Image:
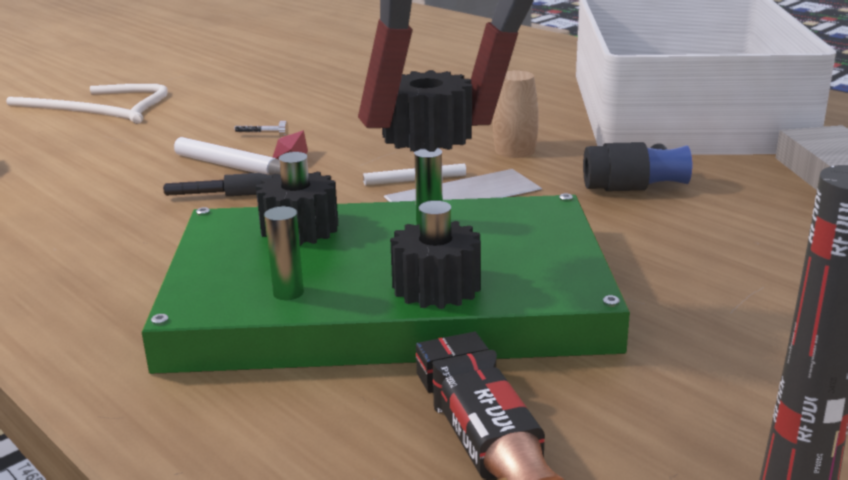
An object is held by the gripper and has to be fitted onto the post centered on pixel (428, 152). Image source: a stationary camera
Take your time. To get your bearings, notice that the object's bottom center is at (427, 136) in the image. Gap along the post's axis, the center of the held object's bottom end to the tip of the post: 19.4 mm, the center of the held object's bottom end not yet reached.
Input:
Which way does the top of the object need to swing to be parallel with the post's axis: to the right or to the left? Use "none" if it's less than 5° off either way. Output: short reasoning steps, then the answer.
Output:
Bottom at (427, 136)
10 mm back along its center line: (426, 109)
If it were straight, that would be at (426, 109)
The difference has a component of 0.0 px to the left
At about 2.79 px/mm, that's 0.0 / 2.79 = 0.0 mm
Its top leans asin(0.0 / 10) = 0° that way
Final answer: none
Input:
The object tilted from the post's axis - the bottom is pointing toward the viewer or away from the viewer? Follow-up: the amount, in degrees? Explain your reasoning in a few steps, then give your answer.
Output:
Bottom at (427, 136)
10 mm back along its center line: (426, 109)
If it were straight, that would be at (426, 109)
The difference has a component of 0.0 px toward the viewer
At about 0.89 px/mm, that's 0.0 / 0.89 = 0.0 mm
Its top leans asin(0.0 / 10) = 0° that way
Final answer: 0°
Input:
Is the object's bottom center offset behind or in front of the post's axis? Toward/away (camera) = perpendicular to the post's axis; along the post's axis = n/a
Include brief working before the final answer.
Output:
Bottom at (427, 136), post at (428, 152)
Gap along the axis ≈ 19.4 mm
Pushed straight on, it lands at (428, 185)
Its miss has a component of 33.1 px toward the viewer
Scale that way ≈ 0.96 px/mm
Offset = 33.1 / 0.96 = 34.5 mm
Final answer: in front
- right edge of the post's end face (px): (442, 151)
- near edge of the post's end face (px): (428, 157)
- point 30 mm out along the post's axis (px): (426, 80)
